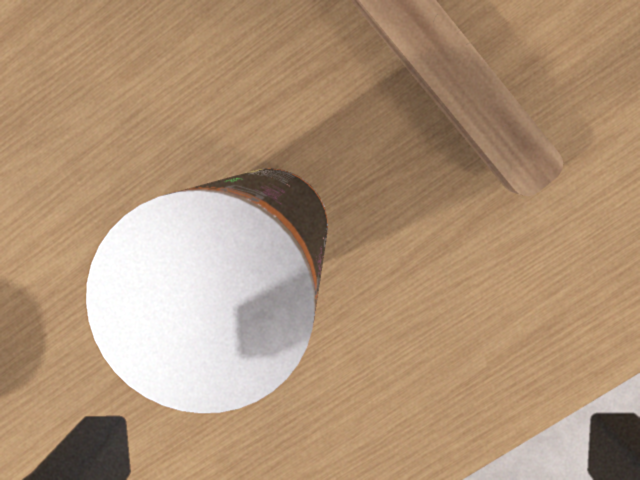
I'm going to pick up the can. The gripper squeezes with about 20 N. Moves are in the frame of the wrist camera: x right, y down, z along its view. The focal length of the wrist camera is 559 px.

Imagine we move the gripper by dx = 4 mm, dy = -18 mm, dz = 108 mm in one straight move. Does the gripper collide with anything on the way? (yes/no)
yes
